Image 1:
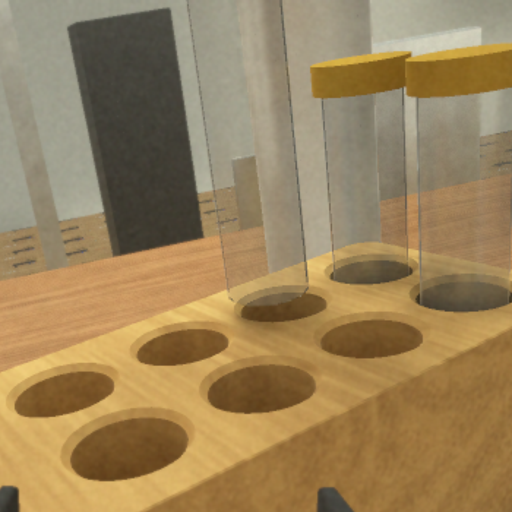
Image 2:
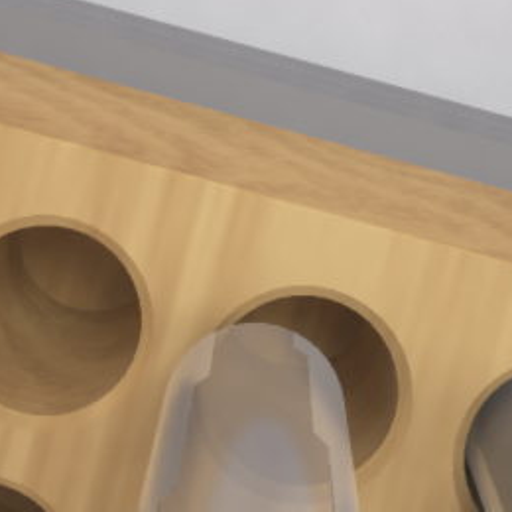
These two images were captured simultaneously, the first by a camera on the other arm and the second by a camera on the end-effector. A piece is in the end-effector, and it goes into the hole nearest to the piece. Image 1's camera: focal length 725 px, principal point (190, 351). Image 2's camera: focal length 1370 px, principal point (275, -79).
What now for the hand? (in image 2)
Shift the piece 7.3 mm right. Then guide it straight in.
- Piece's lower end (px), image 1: (268, 292)
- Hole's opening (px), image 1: (282, 302)
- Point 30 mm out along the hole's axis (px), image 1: (273, 214)
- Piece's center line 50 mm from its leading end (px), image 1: (249, 135)
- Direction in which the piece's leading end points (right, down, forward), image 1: [0.15, 0.90, 0.40]
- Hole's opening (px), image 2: (303, 395)
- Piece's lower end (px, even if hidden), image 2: (254, 411)
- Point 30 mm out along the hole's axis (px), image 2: (307, 477)
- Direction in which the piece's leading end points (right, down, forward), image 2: [0.00, 0.00, 1.00]
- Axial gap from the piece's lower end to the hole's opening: 6.1 mm
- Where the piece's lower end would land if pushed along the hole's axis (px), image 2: (254, 396)
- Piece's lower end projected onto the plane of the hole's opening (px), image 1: (270, 310)

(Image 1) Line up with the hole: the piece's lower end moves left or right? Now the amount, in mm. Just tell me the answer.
Right, 4.4 mm

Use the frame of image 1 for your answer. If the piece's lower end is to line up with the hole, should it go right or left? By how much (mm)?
Right, 4.4 mm
